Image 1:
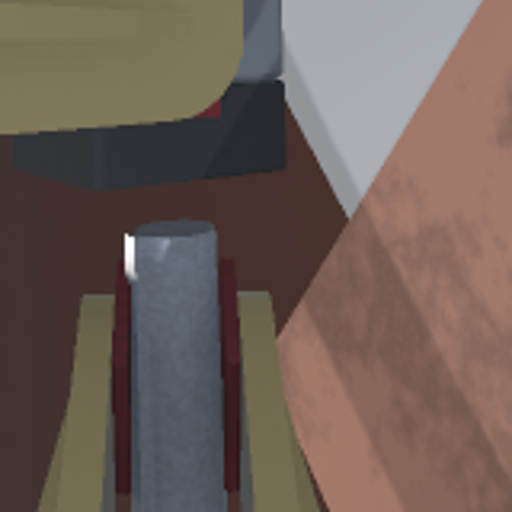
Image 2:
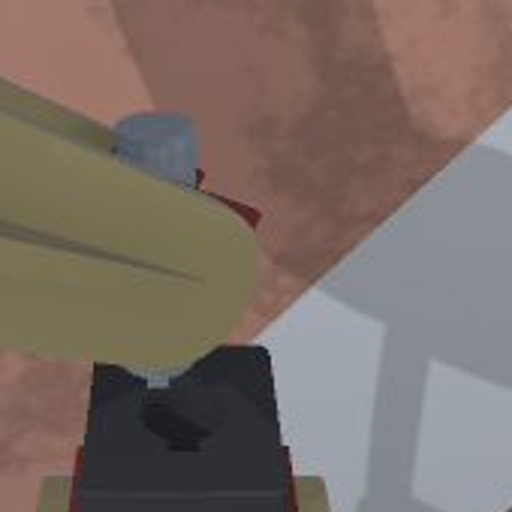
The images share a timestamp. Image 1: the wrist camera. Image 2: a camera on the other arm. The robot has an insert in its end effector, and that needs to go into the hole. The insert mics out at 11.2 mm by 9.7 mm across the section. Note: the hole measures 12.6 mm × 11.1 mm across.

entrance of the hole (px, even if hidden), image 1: (146, 168)
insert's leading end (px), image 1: (175, 228)
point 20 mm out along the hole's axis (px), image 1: (147, 345)
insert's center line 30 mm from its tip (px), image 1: (185, 506)
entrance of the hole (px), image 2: (182, 410)
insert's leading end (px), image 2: (157, 355)
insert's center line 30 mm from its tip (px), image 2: (155, 138)
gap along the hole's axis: 6.7 mm
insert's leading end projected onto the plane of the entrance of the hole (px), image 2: (158, 398)
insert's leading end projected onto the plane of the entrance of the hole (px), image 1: (175, 170)
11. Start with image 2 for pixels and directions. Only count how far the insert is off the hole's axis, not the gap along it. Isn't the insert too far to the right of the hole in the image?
No
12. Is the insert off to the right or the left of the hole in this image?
The left
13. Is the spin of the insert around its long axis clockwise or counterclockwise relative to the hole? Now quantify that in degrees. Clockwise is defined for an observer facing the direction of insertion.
counterclockwise, 2°
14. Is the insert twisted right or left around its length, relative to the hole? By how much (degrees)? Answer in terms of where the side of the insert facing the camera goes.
right, 2°
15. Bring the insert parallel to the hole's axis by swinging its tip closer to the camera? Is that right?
no
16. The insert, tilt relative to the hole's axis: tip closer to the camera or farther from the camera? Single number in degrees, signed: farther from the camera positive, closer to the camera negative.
-2
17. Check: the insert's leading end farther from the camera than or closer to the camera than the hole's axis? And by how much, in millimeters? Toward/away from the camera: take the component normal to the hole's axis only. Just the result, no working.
farther, 2.3 mm
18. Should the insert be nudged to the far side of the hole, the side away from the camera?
No
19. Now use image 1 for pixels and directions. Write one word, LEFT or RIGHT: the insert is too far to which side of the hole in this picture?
RIGHT
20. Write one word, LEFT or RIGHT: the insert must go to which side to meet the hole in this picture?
LEFT
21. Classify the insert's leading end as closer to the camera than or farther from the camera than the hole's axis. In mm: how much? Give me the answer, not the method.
closer, 1.6 mm
